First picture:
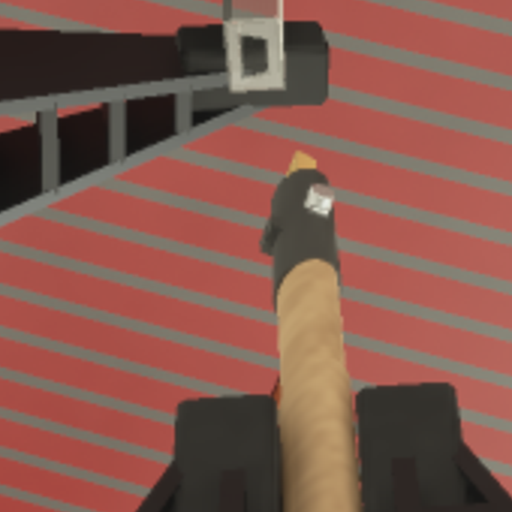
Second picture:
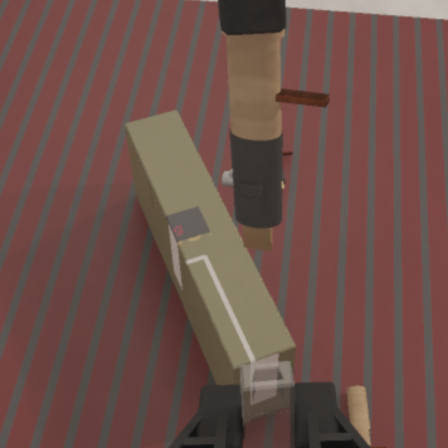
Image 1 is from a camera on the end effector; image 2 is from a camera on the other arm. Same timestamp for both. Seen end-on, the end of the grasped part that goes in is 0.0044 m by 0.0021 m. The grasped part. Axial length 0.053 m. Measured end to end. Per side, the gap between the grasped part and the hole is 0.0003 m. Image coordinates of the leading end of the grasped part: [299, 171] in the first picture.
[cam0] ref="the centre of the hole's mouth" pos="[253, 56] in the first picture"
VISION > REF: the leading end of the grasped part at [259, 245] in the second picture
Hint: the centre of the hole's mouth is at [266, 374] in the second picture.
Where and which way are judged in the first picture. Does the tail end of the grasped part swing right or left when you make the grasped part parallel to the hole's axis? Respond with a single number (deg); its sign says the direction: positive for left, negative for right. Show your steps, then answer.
Tip at [299, 171]
30 mm back along its center line: [312, 373]
If it were straight, that would be at [305, 374]
The difference has a component of 7.3 px right
At about 12.74 px/mm, that's 7.3 / 12.74 = 0.6 mm
Its tail end leans asin(0.6 / 30) = 1° that way, so its tip points left
Answer: +1

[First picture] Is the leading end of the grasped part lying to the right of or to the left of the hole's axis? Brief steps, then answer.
Tip at [299, 171], hole at [253, 56]
Gap along the axis ≈ 22.9 mm
Pushed straight in, it lands at [295, 52]
Its miss has a component of 41.7 px right
Scale that way ≈ 9.78 px/mm
Offset = 41.7 / 9.78 = 4.3 mm
Answer: right

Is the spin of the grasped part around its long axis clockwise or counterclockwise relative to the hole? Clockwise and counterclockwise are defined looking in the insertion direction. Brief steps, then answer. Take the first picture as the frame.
Across its tip, its midline runs from [288, 168] to [309, 174]
Matched to the hole, that would run from [288, 171] to [310, 170]
So it's rolled about 23° clockwise
Answer: clockwise

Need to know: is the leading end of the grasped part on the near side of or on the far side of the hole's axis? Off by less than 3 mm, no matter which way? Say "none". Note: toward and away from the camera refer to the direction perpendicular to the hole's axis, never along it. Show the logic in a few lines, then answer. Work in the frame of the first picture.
The first picture: tip at [299, 171], hole at [253, 56]
The second picture: tip at [259, 245], hole at [266, 374]
Let g be the gap along the axis, d the offset away from the first picture's camera, and s the offset to the right in the first picture
s ≈ 4.3 mm
In the first picture it looks 10.5 mm out along the axis: 0.48 g + 0.88 d - 0.02 s = 10.5
In the second picture it looks 18.9 mm out along the axis: 0.69 g + 0.02 d + 0.72 s = 18.9
Solving: g = 22.9 mm, d = -0.5 mm
Answer: none
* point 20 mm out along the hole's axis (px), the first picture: [252, 159]
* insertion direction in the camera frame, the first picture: [-0.04, -0.46, 0.89]
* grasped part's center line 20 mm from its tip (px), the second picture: [255, 126]
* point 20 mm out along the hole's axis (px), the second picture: [264, 278]
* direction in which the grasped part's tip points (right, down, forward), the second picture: [0.01, 0.81, 0.58]
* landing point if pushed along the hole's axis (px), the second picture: [262, 355]
